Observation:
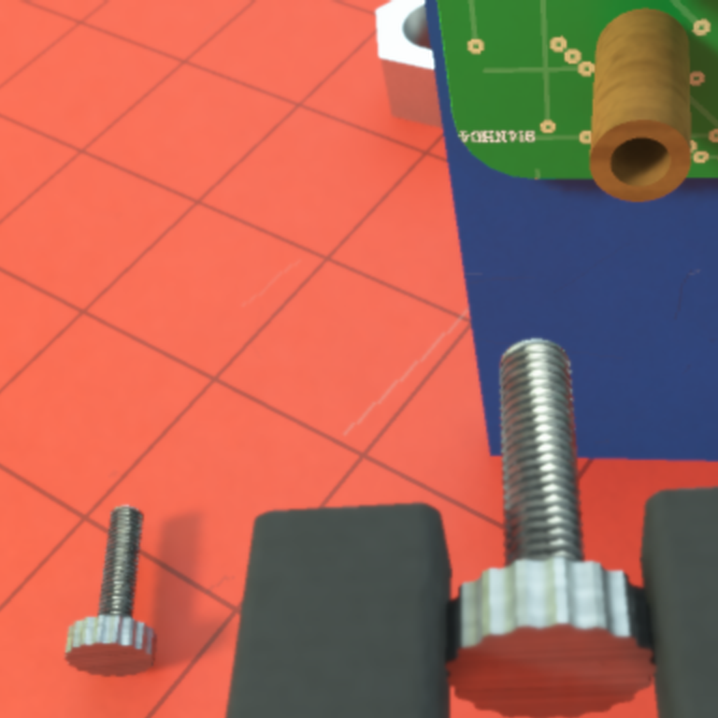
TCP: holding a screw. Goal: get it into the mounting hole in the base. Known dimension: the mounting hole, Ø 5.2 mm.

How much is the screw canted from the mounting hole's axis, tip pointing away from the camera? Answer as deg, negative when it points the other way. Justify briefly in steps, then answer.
Tip at [534, 362]
20 mm back along its center line: [547, 610]
If it were straight, that would be at [513, 622]
The difference has a component of 11.3 px towards the camera
At about 7.28 px/mm, that's 11.3 / 7.28 = 1.6 mm
Its rear end leans asin(1.6 / 20) = 5° that way, so its tip points away from the camera
Answer: +5
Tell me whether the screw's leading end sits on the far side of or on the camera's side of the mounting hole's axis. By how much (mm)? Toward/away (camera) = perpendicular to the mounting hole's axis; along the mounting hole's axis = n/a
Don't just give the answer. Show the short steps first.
Tip at [534, 362], mounting hole at [640, 162]
Gap along the axis ≈ 27.1 mm
Pushed straight in, it lands at [555, 108]
Its miss has a component of 53.2 px towards the camera
Scale that way ≈ 9.91 px/mm
Offset = 53.2 / 9.91 = 5.4 mm
Answer: 5.4 mm to the camera's side
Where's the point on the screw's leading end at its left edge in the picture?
[500, 364]
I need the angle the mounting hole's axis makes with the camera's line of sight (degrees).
40
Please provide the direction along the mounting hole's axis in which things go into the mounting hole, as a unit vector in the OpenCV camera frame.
[0.09, -0.87, 0.49]
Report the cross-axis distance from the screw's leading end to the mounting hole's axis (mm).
9.1
